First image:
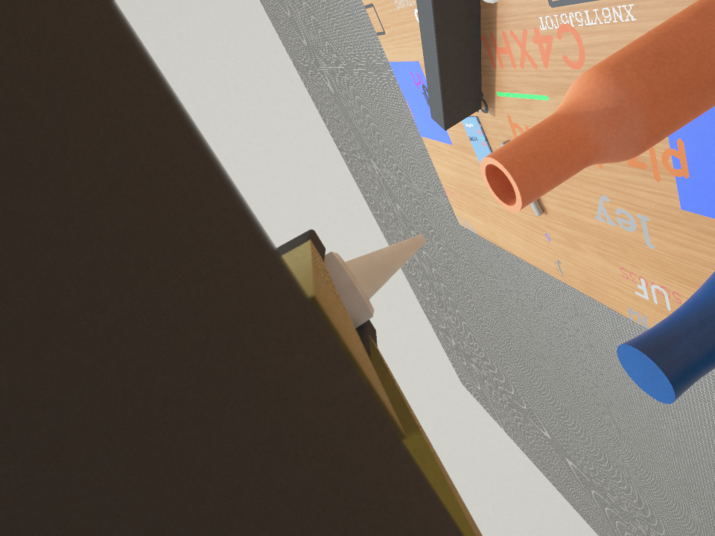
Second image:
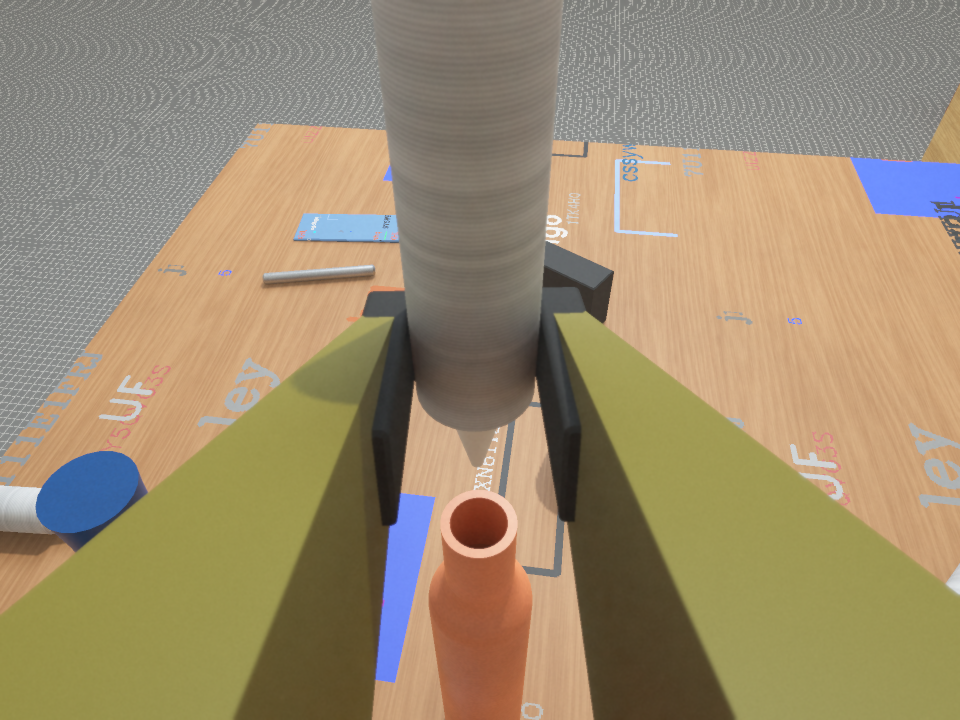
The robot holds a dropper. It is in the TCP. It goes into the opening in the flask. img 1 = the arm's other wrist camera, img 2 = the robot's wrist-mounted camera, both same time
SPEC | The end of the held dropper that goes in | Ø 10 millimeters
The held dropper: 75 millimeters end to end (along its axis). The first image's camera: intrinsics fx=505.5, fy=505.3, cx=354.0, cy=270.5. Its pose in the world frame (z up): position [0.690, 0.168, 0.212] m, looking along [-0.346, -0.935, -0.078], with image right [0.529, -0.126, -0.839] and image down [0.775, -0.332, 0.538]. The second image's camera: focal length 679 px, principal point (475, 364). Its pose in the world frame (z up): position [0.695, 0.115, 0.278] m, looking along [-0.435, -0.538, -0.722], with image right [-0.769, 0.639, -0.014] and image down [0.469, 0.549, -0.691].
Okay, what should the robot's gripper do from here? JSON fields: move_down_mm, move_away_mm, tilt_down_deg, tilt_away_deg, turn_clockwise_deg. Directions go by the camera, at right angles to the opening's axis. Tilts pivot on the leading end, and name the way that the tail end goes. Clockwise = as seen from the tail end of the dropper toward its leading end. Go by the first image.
{"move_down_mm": -0.7, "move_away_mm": 1.7, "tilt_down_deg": 0, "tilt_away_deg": 0, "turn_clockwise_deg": 0}
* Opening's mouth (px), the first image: (500, 185)
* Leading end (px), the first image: (423, 238)
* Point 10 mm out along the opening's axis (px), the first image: (463, 208)
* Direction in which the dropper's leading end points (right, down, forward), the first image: [0.84, -0.54, 0.08]
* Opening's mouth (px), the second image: (478, 522)
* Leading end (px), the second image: (477, 462)
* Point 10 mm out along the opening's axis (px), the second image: (478, 493)
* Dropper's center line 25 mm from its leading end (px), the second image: (474, 354)
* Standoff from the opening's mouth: 21.8 mm
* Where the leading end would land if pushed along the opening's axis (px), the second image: (478, 531)
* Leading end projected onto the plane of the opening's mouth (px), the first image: (504, 186)
